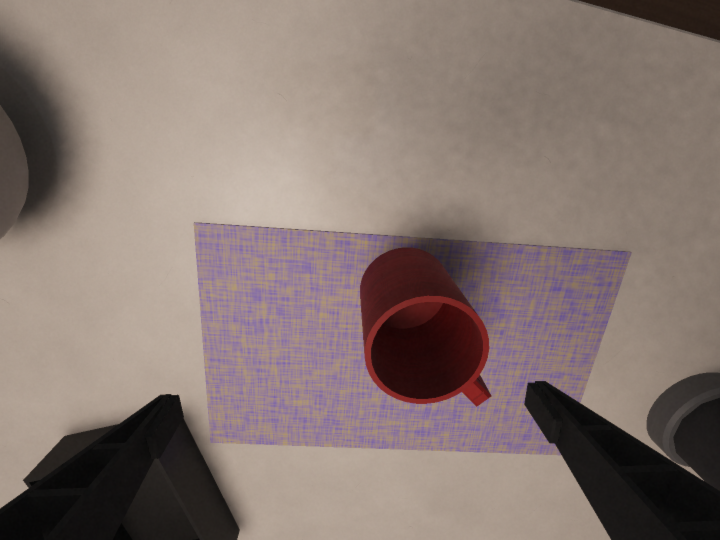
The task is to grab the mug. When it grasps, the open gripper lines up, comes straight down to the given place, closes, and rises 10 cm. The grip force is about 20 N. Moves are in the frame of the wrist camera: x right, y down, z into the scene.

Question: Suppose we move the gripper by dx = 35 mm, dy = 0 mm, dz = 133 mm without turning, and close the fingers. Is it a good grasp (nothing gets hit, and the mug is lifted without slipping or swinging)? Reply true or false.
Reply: true

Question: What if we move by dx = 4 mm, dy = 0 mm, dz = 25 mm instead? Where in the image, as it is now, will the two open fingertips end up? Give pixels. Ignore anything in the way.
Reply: (228, 379) and (505, 369)

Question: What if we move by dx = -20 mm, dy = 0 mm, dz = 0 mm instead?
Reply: (112, 405) and (457, 392)

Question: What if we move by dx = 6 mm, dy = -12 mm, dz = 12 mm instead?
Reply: (220, 353) and (528, 343)

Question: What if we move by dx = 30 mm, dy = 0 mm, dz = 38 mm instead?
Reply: (307, 369) and (559, 360)

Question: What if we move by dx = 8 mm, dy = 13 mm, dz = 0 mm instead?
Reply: (210, 452) and (552, 439)
